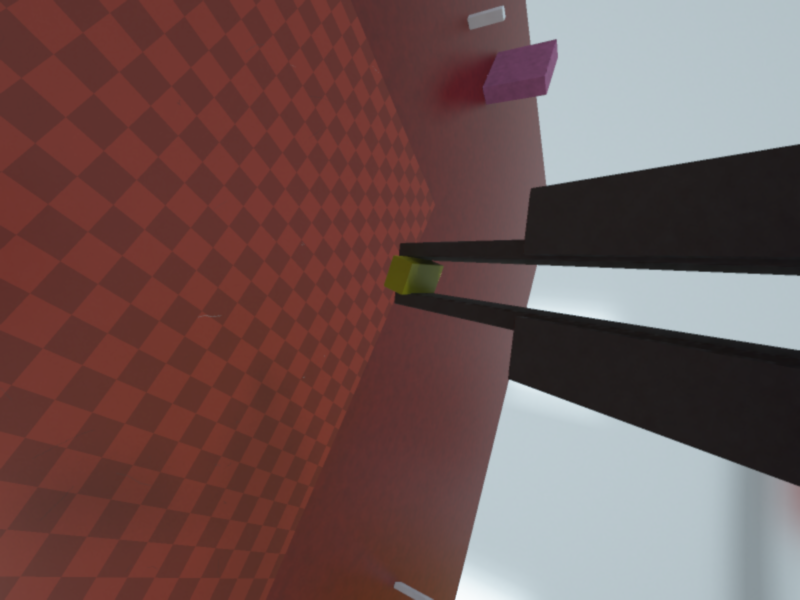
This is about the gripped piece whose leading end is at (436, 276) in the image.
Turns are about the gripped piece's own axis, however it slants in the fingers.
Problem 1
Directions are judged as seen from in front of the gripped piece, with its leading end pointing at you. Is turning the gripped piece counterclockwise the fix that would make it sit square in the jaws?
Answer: no
